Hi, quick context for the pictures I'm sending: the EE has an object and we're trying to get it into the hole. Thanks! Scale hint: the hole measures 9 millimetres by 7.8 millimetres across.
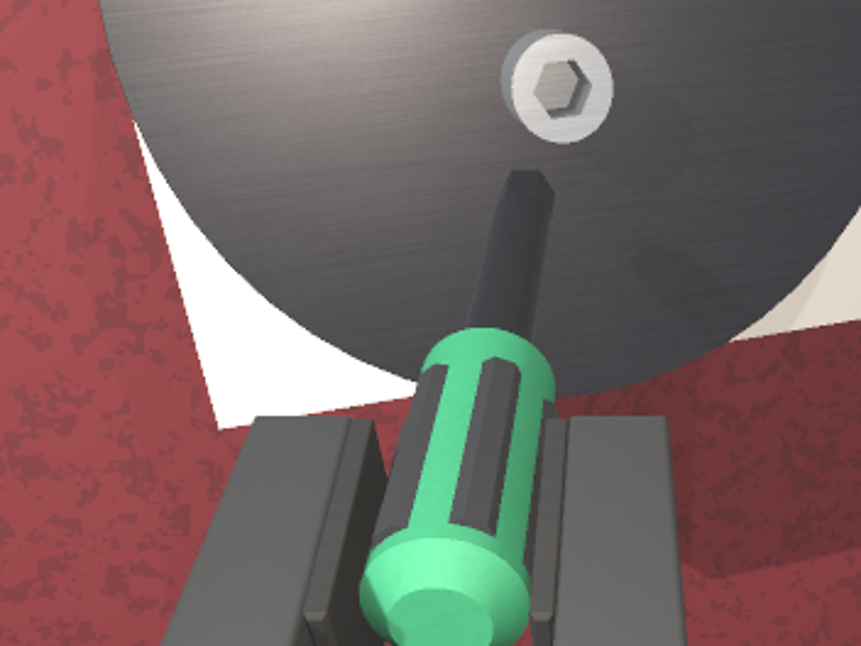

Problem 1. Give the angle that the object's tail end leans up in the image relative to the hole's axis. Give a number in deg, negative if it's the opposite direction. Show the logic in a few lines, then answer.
Tip at [527, 192]
50 mm back along its center line: [492, 368]
If it were straight, that would be at [604, 275]
The difference has a component of 91.1 px down in the image
At about 8.56 px/mm, that's 91.1 / 8.56 = 10.6 mm
Its tail end leans asin(10.6 / 50) = 12° that way, so its tip points up in the image
Final answer: -12
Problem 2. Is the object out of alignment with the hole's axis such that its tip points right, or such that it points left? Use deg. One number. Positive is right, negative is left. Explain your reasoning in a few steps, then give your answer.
Tip at [527, 192]
50 mm back along its center line: [492, 368]
If it were straight, that would be at [604, 275]
The difference has a component of 111.2 px left
At about 8.69 px/mm, that's 111.2 / 8.69 = 12.8 mm
Its tail end leans asin(12.8 / 50) = 15° that way, so its tip points right
Final answer: 15
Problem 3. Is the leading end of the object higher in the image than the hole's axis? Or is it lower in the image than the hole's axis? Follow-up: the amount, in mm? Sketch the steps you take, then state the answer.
Tip at [527, 192], hole at [562, 89]
Gap along the axis ≈ 6.0 mm
Pushed straight in, it lands at [520, 184]
Its miss has a component of 93.4 px down in the image
Scale that way ≈ 6.91 px/mm
Offset = 93.4 / 6.91 = 13.5 mm
Final answer: 13.5 mm lower
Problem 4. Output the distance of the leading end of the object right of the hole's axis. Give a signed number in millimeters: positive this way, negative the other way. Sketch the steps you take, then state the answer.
Tip at [527, 192], hole at [562, 89]
Gap along the axis ≈ 6.0 mm
Pushed straight in, it lands at [520, 184]
Its miss has a component of 45.9 px left
Scale that way ≈ 6.54 px/mm
Offset = 45.9 / 6.54 = 7.0 mm
Final answer: -7.0
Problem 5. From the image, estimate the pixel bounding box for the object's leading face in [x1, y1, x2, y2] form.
[504, 171, 550, 211]
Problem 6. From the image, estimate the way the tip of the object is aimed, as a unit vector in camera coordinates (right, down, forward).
[0.00, -0.63, 0.78]
